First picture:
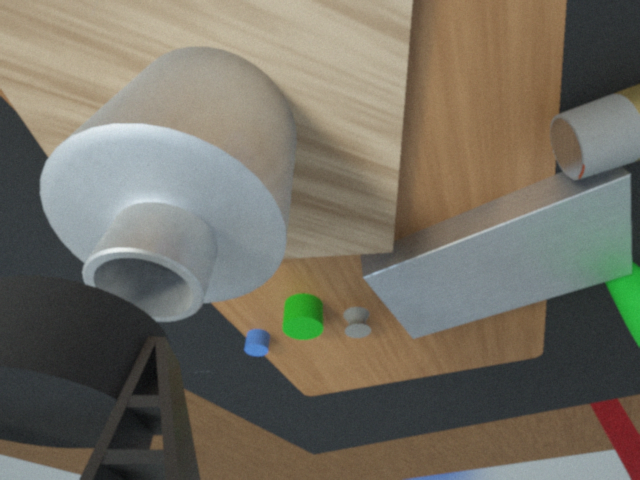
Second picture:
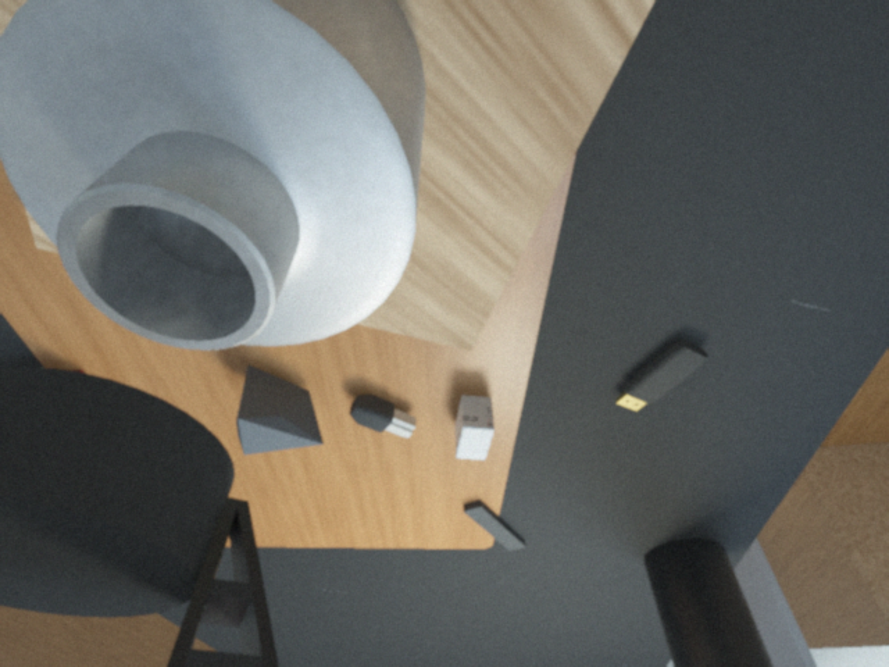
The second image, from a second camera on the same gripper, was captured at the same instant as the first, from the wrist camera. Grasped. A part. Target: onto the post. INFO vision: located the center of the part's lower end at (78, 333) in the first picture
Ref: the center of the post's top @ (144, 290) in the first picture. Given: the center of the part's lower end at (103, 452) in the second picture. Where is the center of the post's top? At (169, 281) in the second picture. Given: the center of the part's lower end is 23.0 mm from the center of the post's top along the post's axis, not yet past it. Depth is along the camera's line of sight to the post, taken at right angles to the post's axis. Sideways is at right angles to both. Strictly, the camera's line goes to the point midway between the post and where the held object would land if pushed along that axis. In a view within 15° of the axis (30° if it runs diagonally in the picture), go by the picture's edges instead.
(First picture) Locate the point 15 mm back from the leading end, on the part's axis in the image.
(35, 407)
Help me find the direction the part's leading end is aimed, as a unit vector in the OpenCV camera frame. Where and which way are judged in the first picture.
[0.00, -0.68, 0.73]
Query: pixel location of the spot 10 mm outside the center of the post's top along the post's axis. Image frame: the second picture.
(141, 322)
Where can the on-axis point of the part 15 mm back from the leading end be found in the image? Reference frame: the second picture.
(41, 557)
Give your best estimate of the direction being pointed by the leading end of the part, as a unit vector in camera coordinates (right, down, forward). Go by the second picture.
[0.00, -0.68, 0.73]
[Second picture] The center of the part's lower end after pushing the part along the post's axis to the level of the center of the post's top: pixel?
(168, 342)
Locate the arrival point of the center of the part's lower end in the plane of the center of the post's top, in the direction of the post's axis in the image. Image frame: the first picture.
(123, 254)
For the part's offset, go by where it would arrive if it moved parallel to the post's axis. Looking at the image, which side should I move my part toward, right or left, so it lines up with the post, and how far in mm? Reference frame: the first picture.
Right, 8.8 mm
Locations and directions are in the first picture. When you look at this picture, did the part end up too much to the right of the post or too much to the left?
left
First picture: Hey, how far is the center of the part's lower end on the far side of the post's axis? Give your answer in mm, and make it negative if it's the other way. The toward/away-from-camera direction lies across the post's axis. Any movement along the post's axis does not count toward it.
-11.8
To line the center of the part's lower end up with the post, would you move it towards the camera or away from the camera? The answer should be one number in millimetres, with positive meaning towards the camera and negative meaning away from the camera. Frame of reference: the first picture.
-11.8
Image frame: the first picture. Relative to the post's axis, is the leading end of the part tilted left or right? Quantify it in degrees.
0°
